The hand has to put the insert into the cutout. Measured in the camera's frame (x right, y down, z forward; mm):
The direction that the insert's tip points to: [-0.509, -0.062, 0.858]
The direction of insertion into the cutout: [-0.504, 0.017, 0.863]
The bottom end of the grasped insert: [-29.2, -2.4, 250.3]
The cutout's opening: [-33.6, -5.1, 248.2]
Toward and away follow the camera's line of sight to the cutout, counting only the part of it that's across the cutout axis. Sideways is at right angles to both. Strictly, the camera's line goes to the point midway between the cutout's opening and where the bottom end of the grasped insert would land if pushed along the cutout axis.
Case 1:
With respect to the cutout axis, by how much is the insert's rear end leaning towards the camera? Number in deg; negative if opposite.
0
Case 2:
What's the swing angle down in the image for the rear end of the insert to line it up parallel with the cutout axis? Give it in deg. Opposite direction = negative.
-5
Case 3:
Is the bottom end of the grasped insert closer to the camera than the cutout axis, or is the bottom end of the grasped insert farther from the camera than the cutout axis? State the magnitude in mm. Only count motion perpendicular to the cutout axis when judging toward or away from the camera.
Farther, 5 mm
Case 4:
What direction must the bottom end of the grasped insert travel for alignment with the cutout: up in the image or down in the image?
Up
